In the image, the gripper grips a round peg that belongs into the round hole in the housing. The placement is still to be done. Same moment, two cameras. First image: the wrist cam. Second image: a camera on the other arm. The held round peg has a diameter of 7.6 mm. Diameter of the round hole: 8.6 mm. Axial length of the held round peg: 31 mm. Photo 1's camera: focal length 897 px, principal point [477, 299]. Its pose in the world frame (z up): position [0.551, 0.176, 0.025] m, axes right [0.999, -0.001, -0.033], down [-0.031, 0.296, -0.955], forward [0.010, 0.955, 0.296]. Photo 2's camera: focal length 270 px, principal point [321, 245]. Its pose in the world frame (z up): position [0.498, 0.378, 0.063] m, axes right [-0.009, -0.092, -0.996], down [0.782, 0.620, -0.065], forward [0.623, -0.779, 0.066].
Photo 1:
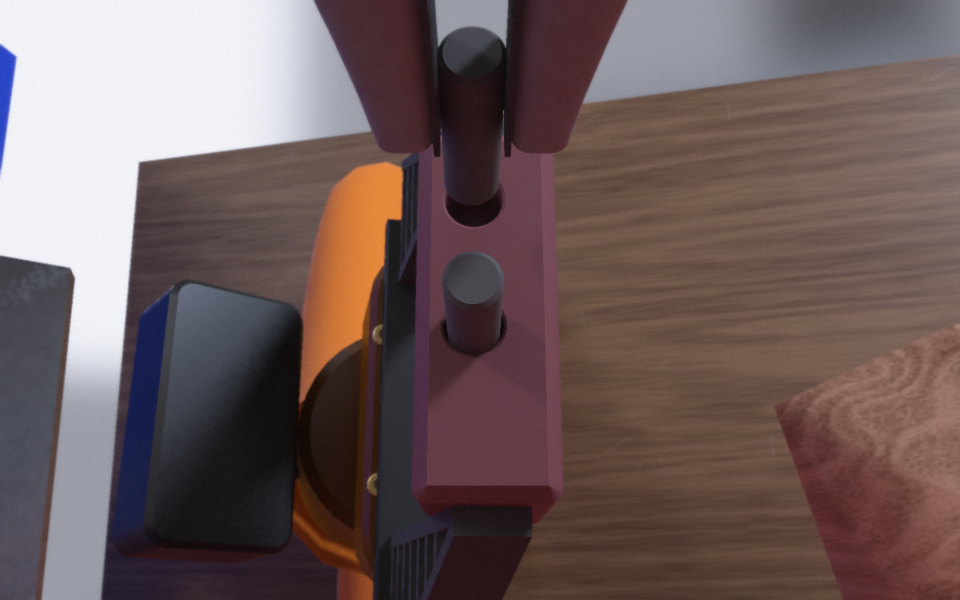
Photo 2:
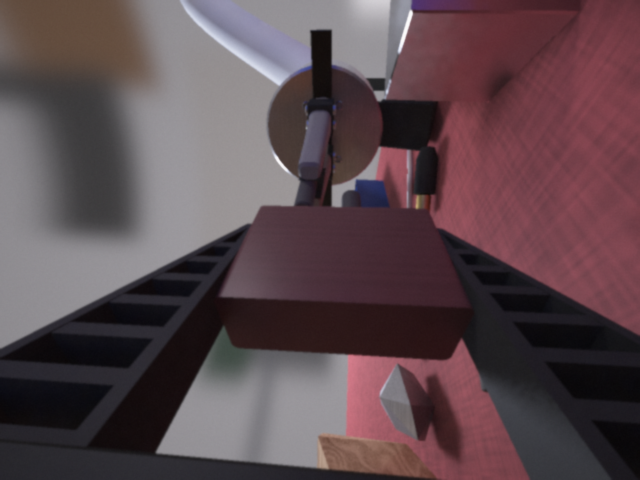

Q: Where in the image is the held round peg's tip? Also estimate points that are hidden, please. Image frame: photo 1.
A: [471, 182]

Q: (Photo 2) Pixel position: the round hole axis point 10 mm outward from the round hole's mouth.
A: [300, 209]

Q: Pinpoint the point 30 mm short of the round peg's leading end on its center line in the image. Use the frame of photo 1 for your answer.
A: [472, 55]

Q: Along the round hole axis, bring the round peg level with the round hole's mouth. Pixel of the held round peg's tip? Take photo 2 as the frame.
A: [299, 223]

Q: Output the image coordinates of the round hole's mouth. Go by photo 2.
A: [296, 223]

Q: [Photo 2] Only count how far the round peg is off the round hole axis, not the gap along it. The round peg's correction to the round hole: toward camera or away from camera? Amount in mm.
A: Away from camera, 0.6 mm.

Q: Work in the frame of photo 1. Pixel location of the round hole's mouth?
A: [473, 199]

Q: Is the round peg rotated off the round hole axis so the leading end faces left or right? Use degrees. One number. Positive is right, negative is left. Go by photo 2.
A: +1.4

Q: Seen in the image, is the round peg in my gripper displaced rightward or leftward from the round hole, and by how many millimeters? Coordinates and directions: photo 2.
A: Rightward, 1.2 mm

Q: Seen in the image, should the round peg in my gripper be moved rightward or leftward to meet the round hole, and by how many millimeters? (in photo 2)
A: Leftward, 1.2 mm

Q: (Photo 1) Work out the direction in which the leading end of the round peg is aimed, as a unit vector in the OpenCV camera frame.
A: [-0.01, 0.34, 0.94]

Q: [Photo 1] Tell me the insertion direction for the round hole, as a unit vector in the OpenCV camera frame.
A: [0.00, 0.31, 0.95]

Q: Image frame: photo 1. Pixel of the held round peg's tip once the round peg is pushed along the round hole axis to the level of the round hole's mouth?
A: [471, 207]

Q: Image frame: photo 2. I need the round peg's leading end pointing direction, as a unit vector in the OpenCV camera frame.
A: [-0.05, 0.62, -0.79]

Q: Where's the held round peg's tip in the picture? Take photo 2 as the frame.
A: [302, 210]

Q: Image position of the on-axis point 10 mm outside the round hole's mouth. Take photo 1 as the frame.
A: [473, 169]

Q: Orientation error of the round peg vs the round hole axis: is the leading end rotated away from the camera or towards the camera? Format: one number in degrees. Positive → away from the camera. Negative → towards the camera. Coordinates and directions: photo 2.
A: -0.9

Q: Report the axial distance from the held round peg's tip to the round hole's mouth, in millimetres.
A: 8.4 mm
